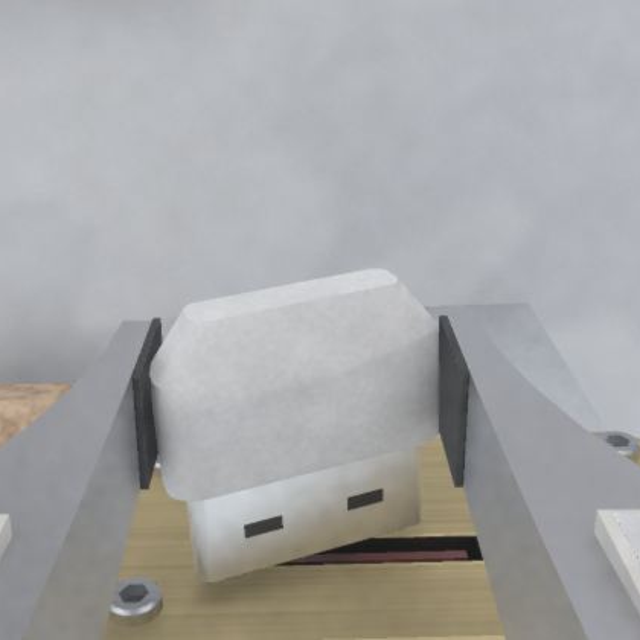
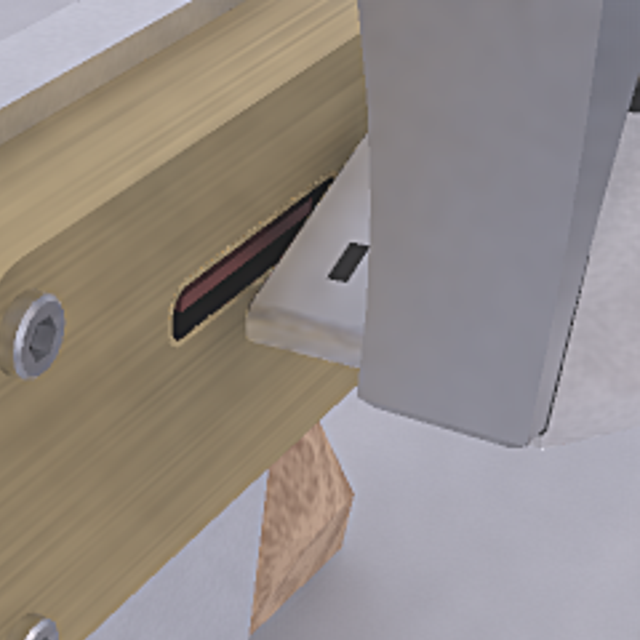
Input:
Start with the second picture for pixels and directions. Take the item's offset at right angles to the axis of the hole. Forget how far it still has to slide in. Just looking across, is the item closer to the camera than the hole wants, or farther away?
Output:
farther away
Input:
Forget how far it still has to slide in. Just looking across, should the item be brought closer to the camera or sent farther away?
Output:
closer
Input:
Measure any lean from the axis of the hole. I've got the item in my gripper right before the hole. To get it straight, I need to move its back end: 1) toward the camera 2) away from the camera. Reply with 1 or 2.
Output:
1
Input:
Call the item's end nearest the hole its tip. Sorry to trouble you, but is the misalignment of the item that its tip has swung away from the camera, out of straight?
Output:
No
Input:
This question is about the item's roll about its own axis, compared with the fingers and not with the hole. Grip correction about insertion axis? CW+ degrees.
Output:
+19.2°
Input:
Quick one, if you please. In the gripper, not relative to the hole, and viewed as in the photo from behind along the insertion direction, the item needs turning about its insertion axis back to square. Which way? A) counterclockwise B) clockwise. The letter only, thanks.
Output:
B
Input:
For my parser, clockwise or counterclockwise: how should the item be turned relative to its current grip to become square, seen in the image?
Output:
clockwise
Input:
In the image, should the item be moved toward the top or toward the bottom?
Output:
Bottom
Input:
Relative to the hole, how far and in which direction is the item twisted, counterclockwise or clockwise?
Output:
It's twisted 19.3° counterclockwise.
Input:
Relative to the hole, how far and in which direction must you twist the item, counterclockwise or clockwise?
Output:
Twist it 19.3° clockwise.
